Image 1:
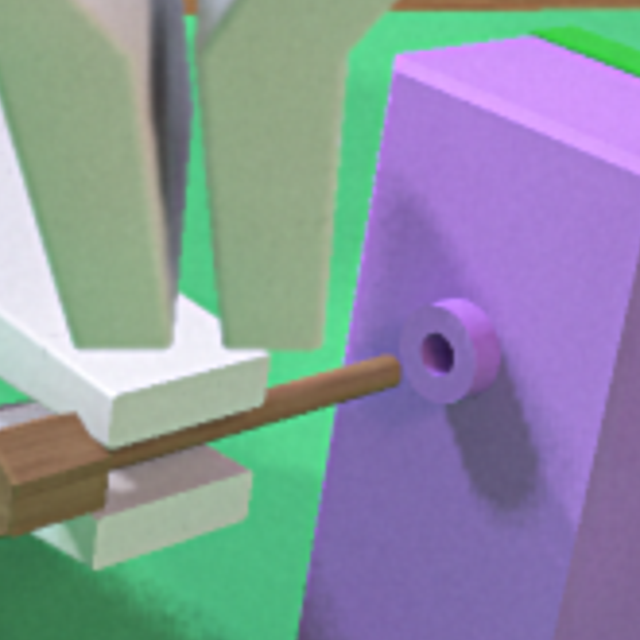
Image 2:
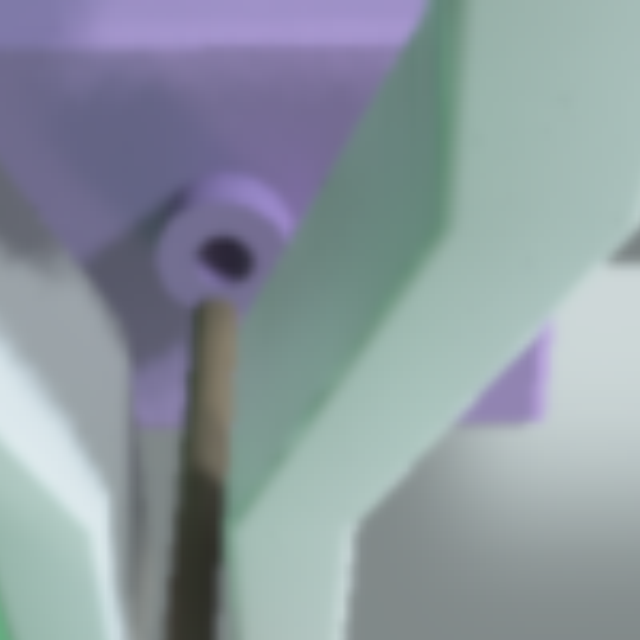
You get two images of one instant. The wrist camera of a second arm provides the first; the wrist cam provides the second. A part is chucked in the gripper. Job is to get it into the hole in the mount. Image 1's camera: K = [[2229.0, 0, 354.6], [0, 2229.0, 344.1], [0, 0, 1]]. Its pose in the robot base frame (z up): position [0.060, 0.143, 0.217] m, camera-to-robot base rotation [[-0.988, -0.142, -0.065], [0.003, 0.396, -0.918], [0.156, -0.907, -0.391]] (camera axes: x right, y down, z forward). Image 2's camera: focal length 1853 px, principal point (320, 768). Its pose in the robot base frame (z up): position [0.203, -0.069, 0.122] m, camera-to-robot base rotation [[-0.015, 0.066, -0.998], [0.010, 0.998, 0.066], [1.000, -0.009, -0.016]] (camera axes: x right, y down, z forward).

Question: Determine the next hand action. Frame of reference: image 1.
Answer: It's lined up and straight, so push it straight in.
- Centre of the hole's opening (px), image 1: (437, 354)
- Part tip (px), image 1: (389, 371)
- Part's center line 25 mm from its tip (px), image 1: (235, 415)
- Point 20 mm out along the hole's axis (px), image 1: (321, 387)
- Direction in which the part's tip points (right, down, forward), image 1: [0.69, -0.19, 0.70]
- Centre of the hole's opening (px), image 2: (224, 261)
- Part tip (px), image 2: (215, 315)
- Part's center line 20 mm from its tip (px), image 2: (203, 463)
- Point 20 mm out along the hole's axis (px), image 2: (215, 399)
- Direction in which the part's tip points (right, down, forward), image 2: [0.01, -0.76, 0.65]
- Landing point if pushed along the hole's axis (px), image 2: (219, 261)
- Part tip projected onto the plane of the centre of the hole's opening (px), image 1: (436, 358)
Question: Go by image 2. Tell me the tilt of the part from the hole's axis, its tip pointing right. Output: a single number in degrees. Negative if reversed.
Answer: 0
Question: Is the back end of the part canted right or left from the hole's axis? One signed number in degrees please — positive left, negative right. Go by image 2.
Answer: 0
